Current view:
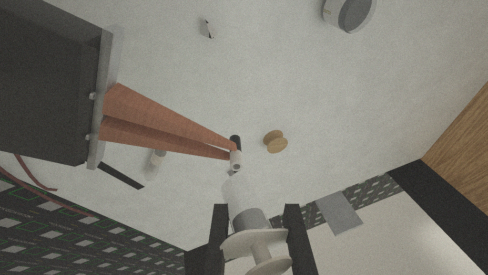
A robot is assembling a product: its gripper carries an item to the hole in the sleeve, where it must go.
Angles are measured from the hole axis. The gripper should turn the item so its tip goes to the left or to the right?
So the tip goes to the right.
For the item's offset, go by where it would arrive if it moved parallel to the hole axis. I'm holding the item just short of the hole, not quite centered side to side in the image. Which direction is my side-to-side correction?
Rightward.
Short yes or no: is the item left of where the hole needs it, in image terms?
Yes
